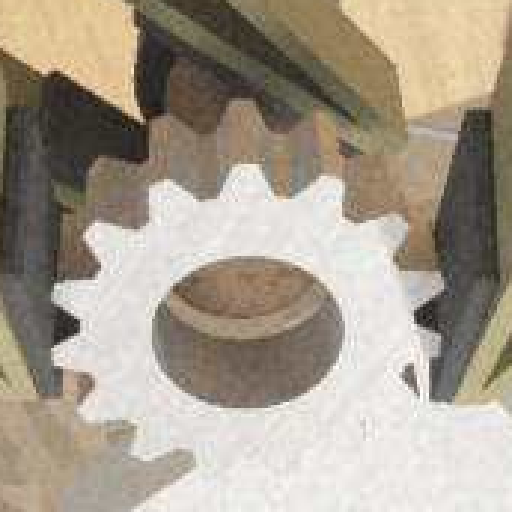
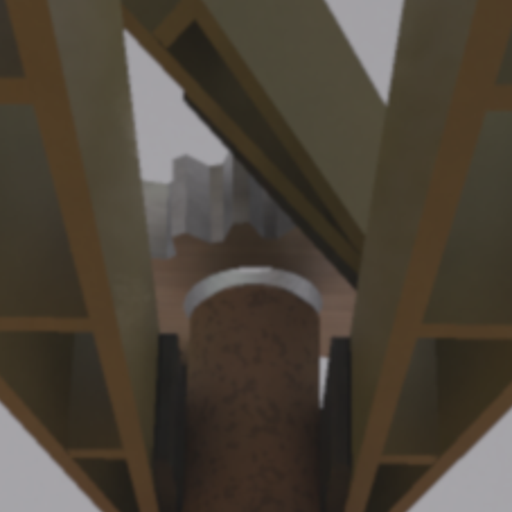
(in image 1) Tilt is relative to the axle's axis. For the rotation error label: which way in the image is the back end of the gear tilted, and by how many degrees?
Right, 2°
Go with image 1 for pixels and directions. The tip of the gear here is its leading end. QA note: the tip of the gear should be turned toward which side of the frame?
Right
